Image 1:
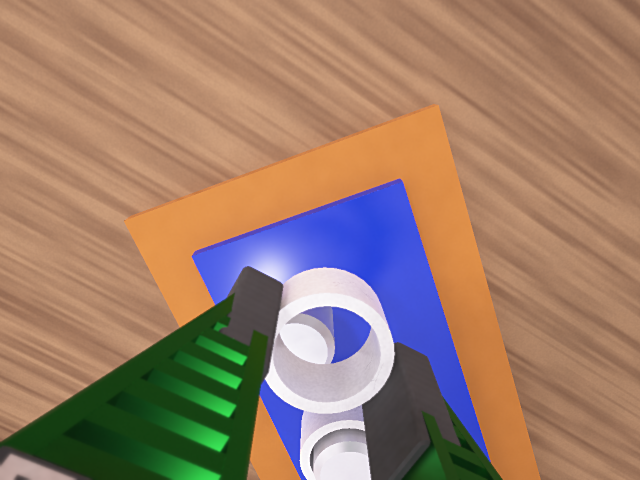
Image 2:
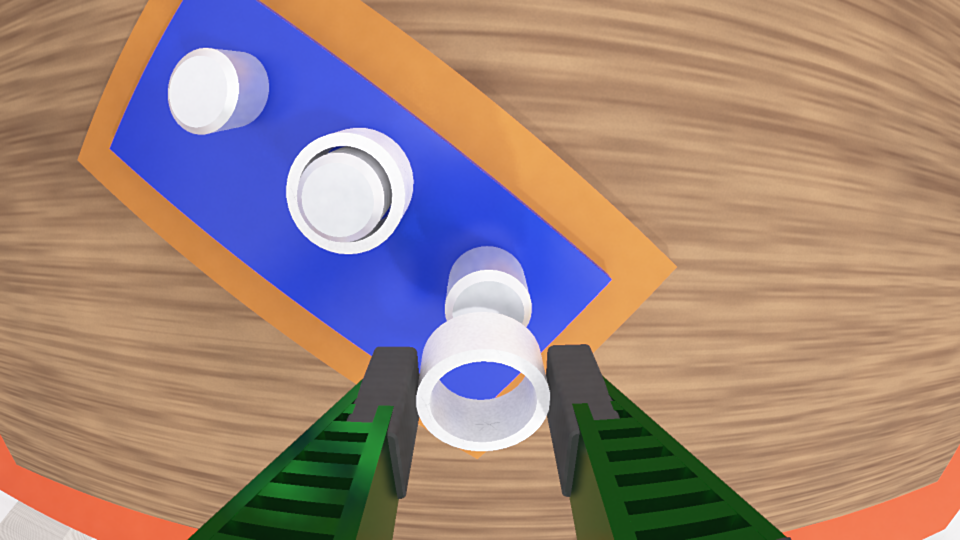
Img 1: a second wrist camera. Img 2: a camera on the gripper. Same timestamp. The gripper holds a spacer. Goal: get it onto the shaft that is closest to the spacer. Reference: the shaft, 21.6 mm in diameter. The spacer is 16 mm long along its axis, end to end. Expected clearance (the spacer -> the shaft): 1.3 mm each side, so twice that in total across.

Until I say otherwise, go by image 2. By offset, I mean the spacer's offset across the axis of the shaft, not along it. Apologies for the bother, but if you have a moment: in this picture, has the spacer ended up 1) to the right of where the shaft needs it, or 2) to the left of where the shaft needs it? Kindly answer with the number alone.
2
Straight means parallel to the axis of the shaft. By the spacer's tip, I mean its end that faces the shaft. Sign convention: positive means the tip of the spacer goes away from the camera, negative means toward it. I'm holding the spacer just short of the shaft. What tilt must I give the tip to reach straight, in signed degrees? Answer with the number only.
3
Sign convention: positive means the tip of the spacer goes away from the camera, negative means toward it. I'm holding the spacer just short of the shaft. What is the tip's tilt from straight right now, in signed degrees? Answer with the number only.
-3
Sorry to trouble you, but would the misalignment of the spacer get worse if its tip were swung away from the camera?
No
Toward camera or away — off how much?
12.8 mm away from the camera.
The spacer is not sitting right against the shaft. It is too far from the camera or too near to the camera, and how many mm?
Too far from the camera, by 12.8 mm.
